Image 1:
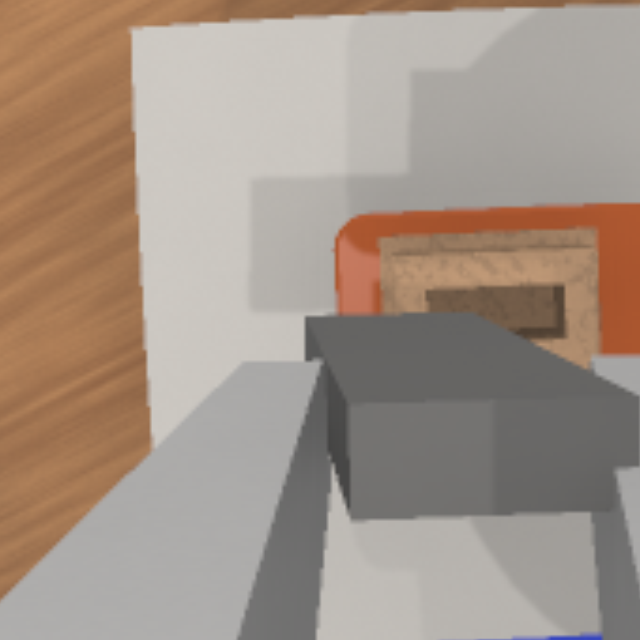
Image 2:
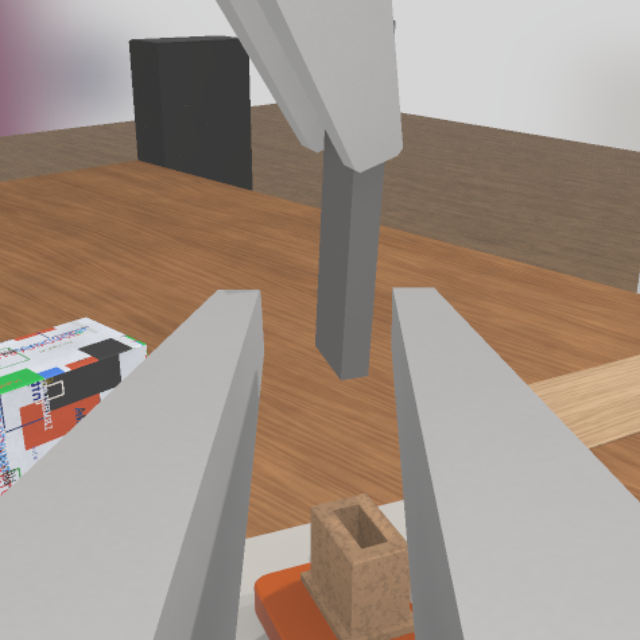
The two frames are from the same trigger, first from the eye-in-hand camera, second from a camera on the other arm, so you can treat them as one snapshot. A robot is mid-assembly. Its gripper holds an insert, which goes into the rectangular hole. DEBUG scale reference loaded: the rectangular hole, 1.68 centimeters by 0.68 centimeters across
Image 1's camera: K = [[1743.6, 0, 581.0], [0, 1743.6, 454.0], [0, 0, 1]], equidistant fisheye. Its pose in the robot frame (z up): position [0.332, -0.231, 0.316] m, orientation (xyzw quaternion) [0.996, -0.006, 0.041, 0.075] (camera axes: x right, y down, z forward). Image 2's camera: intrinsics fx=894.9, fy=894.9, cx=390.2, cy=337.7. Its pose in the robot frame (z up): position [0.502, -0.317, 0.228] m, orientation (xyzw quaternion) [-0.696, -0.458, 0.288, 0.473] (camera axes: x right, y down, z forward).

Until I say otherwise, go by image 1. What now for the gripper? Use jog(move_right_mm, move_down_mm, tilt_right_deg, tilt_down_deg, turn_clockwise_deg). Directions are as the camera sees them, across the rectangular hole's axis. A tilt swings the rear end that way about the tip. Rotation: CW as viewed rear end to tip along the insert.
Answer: jog(12.1, -0.5, -6, 0, -2)
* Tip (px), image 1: (388, 346)
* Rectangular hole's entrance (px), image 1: (496, 314)
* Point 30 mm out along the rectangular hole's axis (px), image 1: (506, 333)
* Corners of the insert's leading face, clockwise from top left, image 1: (304, 315), (470, 311), (471, 377), (306, 382)
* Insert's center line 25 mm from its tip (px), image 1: (411, 370)
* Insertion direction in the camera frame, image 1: [-0.08, -0.15, 0.99]
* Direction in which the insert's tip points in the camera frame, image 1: [-0.19, -0.14, 0.97]
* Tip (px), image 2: (340, 360)
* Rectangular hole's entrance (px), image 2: (359, 525)
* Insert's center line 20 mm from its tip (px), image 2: (345, 281)
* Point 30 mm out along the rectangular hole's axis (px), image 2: (362, 412)
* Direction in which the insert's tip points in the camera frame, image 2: [-0.08, 0.88, 0.47]
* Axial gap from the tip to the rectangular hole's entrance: 38 mm
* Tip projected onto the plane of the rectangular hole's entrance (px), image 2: (339, 499)
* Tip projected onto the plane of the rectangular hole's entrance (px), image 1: (396, 319)
